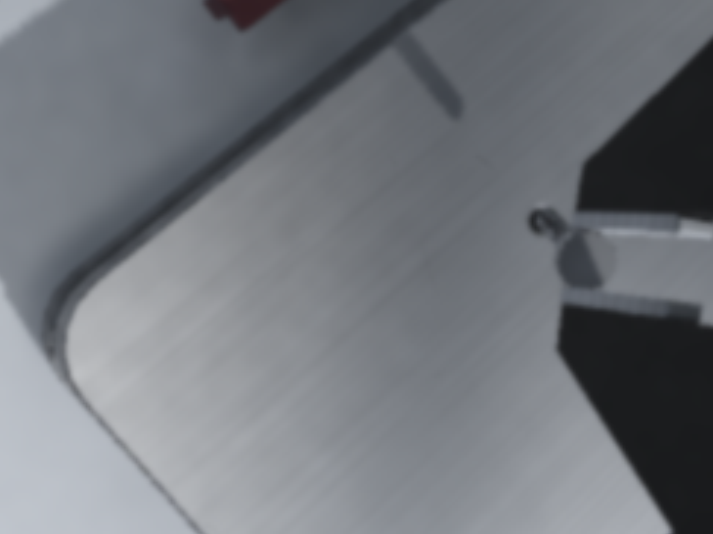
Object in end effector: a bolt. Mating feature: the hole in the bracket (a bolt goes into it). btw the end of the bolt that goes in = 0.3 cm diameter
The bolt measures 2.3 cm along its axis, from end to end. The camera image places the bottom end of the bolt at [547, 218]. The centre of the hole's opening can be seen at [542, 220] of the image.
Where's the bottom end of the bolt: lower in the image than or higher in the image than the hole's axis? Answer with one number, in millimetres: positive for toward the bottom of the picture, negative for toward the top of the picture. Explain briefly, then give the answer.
Tip at [547, 218], hole at [542, 220]
Gap along the axis ≈ 12.0 mm
Pushed straight in, it lands at [508, 217]
Its miss has a component of 1.9 px toward the top of the picture
Scale that way ≈ 7.25 px/mm
Offset = 1.9 / 7.25 = 0.3 mm
So: -0.3

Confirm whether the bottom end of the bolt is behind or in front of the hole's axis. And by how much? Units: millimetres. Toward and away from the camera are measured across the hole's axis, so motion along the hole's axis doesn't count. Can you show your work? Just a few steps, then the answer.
Tip at [547, 218], hole at [542, 220]
Gap along the axis ≈ 12.0 mm
Pushed straight in, it lands at [508, 217]
Its miss has a component of 34.2 px toward the viewer
Scale that way ≈ 6.54 px/mm
Offset = 34.2 / 6.54 = 5.2 mm
So: in front, 5.2 mm

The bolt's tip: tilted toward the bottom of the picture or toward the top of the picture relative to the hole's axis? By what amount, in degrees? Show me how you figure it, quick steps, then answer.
Tip at [547, 218]
20 mm back along its center line: [582, 255]
If it were straight, that would be at [623, 220]
The difference has a component of 36.4 px toward the bottom of the picture
At about 8.63 px/mm, that's 36.4 / 8.63 = 4.2 mm
Its back end leans asin(4.2 / 20) = 12° that way, so its tip points toward the top of the picture
So: up, 12 degrees

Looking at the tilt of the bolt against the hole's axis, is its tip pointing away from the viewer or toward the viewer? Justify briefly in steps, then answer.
Tip at [547, 218]
20 mm back along its center line: [582, 255]
If it were straight, that would be at [623, 220]
The difference has a component of 36.0 px toward the viewer
At about 7.58 px/mm, that's 36.0 / 7.58 = 4.7 mm
Its back end leans asin(4.7 / 20) = 14° that way, so its tip points away from the viewer
So: away
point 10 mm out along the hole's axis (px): [575, 221]
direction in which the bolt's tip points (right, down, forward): [-0.18, -0.24, 0.95]
